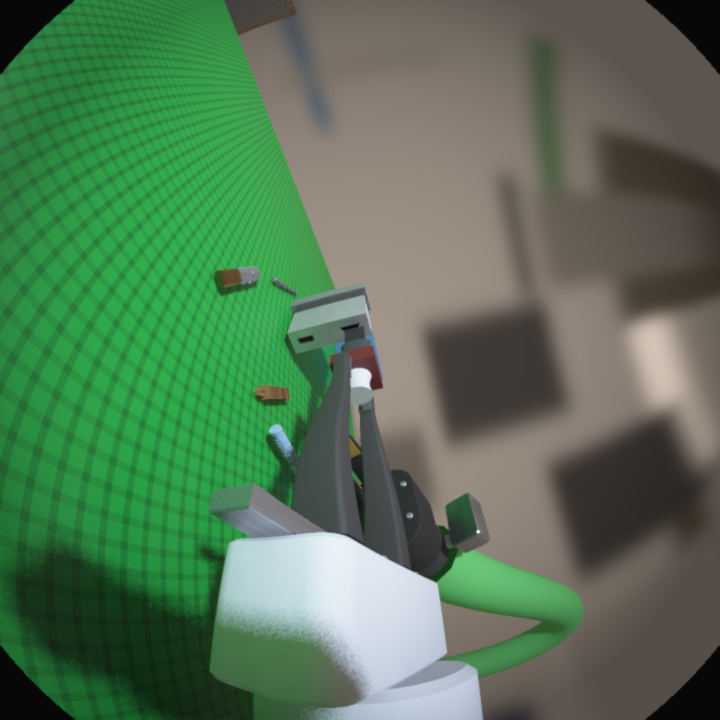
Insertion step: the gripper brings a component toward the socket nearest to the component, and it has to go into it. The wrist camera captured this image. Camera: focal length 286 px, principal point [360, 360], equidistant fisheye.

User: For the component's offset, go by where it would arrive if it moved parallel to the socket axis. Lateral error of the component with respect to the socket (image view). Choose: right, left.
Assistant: Right
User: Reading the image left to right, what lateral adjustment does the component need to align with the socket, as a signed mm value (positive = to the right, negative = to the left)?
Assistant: -3.4 mm
